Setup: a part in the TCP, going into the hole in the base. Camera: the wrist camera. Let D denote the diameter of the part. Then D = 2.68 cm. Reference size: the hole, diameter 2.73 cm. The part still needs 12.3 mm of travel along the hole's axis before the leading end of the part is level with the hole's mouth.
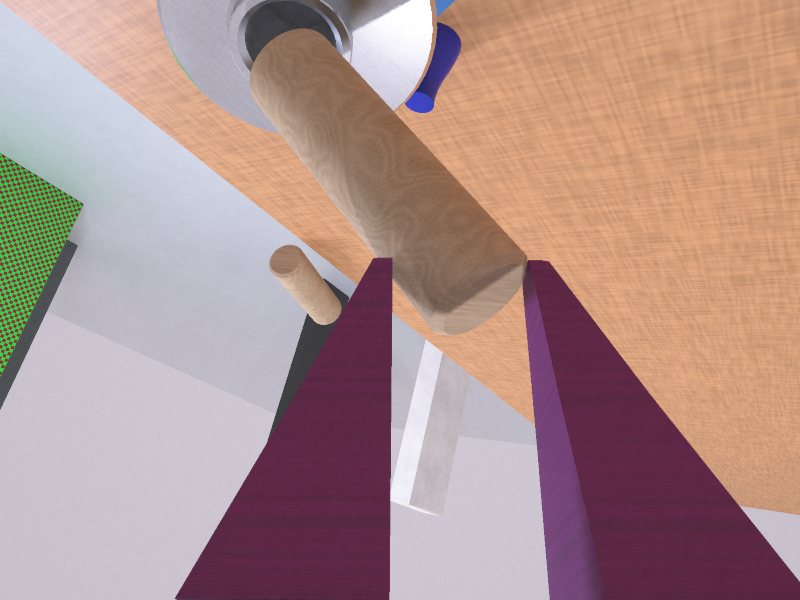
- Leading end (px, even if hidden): [289, 69]
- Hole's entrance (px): [290, 48]
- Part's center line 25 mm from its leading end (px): [333, 121]
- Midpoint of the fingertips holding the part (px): [459, 268]
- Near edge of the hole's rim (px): [297, 6]
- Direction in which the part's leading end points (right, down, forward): [-0.55, -0.72, 0.43]
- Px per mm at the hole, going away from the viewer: 3.0
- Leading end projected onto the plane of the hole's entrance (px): [294, 44]
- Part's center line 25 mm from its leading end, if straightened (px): [279, 126]
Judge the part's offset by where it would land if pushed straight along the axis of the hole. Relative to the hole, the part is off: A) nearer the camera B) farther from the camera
A
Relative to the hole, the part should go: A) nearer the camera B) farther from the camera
B
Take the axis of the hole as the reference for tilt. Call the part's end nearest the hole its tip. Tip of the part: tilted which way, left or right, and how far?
33° to the left
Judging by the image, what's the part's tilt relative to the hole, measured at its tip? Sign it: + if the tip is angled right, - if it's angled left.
-33°
